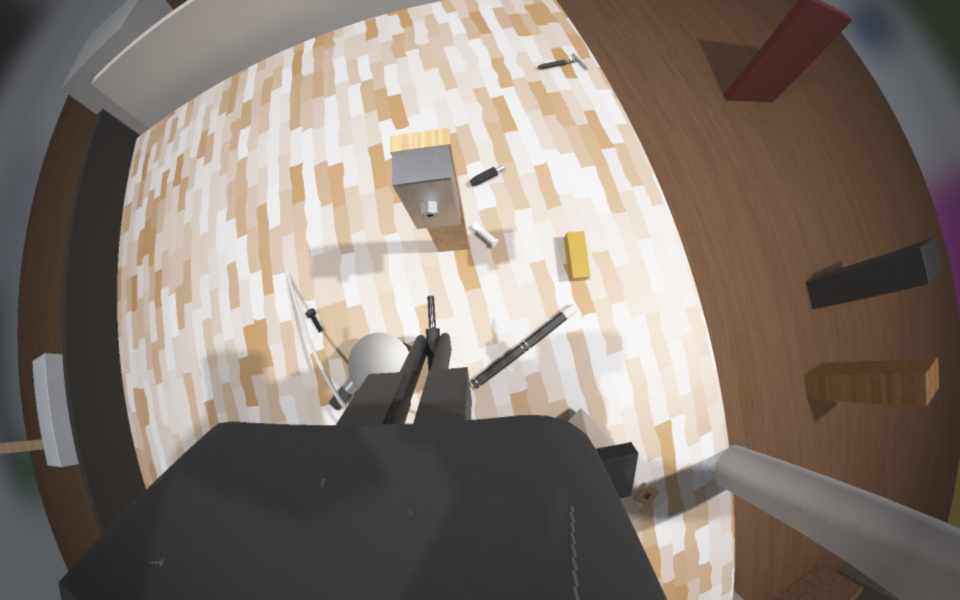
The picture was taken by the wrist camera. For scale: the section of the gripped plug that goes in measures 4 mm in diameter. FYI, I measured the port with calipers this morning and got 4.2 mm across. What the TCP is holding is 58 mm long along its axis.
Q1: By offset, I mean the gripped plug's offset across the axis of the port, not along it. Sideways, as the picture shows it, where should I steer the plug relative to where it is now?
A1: Further right

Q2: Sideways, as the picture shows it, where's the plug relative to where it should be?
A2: Too far left

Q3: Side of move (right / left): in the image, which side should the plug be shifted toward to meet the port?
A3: Right

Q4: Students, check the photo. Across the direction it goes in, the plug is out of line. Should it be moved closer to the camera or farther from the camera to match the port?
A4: Closer

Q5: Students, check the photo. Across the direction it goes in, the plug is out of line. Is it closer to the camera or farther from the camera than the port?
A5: Farther

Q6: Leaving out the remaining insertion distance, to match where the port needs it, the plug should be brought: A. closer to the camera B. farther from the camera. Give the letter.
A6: A
